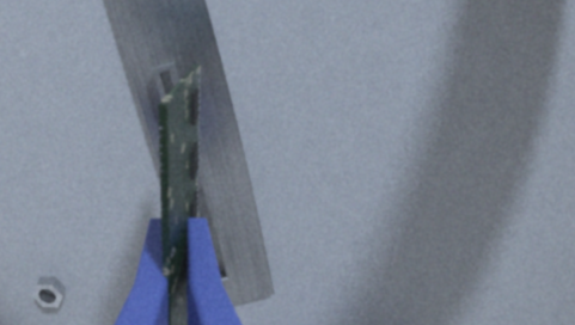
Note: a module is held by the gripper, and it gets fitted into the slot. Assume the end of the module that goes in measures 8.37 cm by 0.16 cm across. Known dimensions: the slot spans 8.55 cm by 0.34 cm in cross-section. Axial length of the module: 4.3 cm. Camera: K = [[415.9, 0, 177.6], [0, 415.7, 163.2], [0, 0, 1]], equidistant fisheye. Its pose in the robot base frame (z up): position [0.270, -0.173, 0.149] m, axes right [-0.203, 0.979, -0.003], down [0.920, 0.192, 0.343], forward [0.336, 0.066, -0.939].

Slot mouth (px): (197, 186)
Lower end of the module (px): (195, 204)
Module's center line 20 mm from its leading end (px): (184, 240)
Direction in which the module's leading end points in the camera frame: [0.18, -0.38, 0.91]
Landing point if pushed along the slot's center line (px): (193, 172)
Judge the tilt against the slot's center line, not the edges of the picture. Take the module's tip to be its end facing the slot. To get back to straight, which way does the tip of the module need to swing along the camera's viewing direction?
Away from the camera
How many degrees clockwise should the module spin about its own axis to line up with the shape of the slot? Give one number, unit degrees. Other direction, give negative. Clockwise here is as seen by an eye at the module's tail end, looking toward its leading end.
-16
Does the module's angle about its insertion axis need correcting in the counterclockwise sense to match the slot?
Yes.
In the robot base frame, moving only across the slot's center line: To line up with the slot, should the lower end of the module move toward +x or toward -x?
+x
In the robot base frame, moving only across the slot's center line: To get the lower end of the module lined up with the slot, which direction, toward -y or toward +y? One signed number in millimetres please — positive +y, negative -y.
2.5
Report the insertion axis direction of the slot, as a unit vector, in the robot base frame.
[0.00, 0.00, -1.00]
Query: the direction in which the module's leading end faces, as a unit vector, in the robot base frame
[-0.09, 0.16, -0.98]
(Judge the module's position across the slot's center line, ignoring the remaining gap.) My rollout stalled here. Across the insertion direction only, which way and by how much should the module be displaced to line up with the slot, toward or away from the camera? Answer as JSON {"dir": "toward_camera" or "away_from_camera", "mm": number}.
{"dir": "away_from_camera", "mm": 5.5}
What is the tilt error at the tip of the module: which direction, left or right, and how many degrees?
Right, 10°
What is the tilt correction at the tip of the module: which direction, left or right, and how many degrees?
Left, 10°
